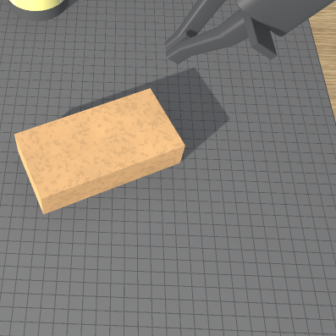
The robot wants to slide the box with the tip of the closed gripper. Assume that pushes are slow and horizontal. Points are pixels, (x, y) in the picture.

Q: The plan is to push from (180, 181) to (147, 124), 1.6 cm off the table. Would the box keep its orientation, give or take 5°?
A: No

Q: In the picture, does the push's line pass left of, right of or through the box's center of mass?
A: Right of it

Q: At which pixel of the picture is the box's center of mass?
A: (98, 148)
